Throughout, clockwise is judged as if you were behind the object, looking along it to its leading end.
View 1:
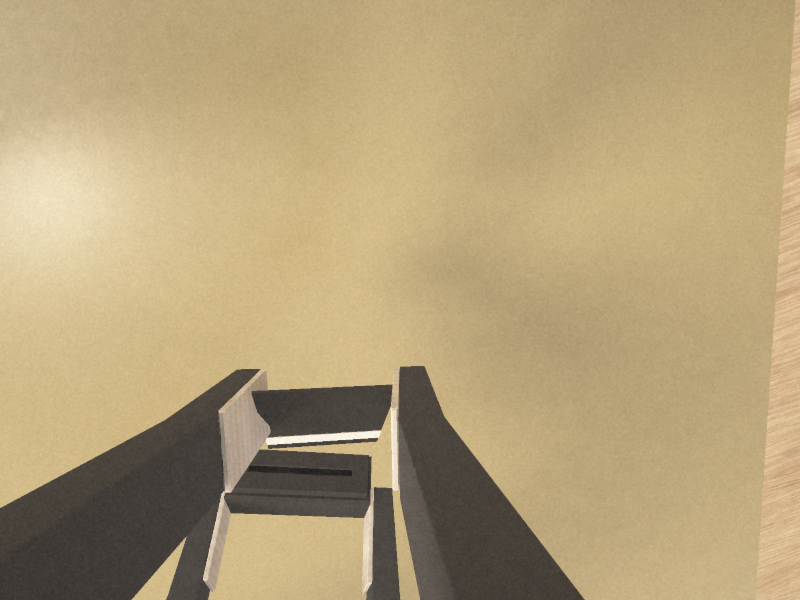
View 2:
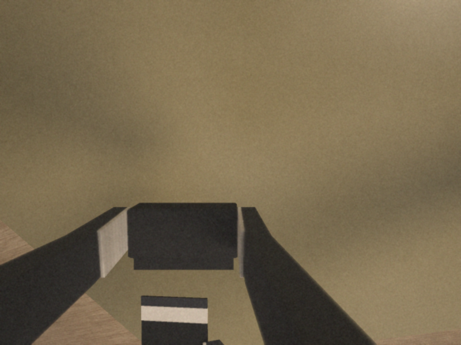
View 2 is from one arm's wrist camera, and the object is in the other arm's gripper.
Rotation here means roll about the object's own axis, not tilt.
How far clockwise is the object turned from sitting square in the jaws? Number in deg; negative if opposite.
-6
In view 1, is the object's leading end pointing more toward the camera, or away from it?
Away
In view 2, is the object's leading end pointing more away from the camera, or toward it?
Toward
